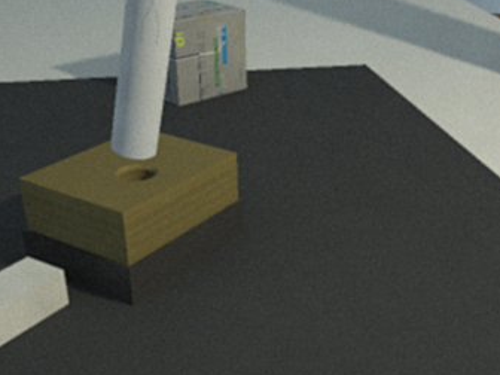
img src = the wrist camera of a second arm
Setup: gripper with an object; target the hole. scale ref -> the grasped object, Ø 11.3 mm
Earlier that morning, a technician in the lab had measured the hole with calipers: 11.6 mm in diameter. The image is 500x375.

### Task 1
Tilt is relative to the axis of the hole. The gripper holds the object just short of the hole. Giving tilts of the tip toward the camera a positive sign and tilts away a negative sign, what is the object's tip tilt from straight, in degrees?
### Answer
-5°
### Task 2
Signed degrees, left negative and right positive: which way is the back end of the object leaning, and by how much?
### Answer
+11°
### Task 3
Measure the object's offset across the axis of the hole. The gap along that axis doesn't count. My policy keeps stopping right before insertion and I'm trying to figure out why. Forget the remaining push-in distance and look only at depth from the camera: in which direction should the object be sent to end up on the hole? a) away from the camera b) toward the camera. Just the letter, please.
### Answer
a
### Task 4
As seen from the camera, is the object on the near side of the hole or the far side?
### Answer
near
